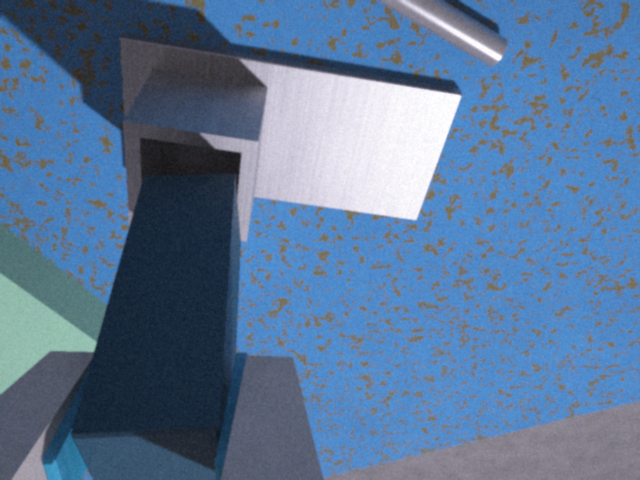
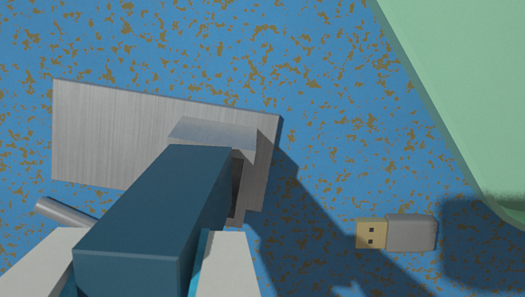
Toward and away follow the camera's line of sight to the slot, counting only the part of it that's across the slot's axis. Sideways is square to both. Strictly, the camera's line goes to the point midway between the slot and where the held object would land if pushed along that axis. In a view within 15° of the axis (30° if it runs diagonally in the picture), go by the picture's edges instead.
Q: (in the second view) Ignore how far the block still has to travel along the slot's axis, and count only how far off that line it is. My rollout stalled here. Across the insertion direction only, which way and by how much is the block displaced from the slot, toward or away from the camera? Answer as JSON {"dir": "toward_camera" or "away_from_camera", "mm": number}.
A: {"dir": "toward_camera", "mm": 4.1}
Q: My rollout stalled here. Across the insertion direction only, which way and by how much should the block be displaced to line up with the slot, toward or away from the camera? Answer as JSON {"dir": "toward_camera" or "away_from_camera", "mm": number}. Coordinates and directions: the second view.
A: {"dir": "away_from_camera", "mm": 4.1}
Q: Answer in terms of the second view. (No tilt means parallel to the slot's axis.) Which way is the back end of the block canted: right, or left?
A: It's canted left.
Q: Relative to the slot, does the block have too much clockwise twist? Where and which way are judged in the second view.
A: No.
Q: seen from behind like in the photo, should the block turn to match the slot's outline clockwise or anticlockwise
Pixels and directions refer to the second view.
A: clockwise
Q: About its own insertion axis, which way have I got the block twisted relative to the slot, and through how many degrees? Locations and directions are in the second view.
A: Counterclockwise, through 8 degrees.
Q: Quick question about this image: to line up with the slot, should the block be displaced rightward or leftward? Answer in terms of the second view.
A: It should be displaced rightward.
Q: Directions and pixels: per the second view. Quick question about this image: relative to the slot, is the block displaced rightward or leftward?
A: It's displaced leftward.
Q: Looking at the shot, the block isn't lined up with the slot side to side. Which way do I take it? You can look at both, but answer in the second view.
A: Right
